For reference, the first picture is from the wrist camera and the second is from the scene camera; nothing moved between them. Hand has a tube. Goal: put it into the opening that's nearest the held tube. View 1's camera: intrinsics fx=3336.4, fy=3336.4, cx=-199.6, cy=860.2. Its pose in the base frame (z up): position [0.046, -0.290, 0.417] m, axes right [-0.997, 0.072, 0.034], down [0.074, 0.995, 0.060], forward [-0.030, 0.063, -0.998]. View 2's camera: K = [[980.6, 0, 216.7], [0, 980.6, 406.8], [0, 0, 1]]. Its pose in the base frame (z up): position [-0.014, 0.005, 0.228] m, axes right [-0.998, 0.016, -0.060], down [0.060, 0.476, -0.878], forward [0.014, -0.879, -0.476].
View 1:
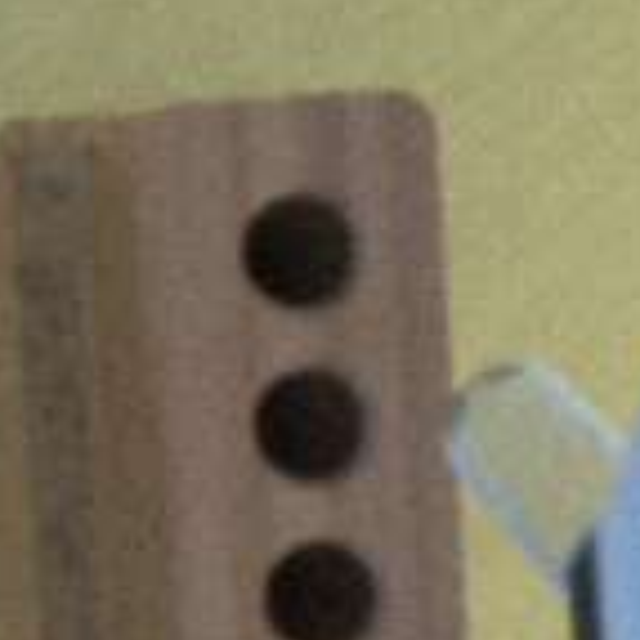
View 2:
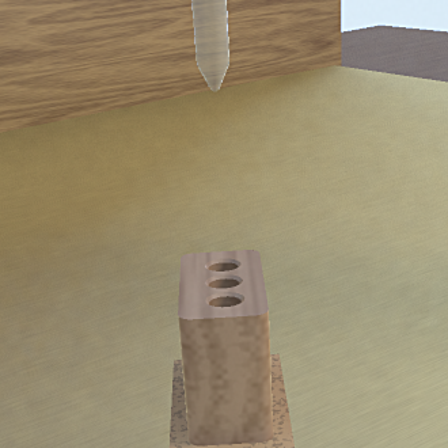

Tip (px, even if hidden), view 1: (483, 398)
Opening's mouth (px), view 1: (310, 423)
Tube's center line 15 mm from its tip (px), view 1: (534, 453)
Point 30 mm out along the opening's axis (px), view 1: (377, 398)
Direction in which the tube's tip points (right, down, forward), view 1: [-0.05, -0.39, 0.92]
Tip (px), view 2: (214, 89)
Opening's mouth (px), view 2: (224, 281)
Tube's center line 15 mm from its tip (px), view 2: (211, 42)
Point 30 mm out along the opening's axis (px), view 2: (218, 194)
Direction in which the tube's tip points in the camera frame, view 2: [0.06, 0.67, 0.74]
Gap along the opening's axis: 63.4 mm
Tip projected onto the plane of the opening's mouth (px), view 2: (226, 284)
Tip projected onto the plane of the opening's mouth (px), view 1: (320, 451)
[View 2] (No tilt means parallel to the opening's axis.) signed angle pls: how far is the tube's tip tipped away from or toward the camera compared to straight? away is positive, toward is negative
+19°
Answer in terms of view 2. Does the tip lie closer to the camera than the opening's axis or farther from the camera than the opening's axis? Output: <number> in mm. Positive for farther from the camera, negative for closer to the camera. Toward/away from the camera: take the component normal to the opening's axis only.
-2.6
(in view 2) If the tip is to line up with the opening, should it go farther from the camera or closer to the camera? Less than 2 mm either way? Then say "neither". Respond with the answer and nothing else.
Farther
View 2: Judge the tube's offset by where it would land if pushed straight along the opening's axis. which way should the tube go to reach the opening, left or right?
left
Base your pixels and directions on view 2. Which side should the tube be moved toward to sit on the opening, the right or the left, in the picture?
left
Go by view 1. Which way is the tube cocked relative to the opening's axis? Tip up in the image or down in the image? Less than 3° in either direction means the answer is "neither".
Up
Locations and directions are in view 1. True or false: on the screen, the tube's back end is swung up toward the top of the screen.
False
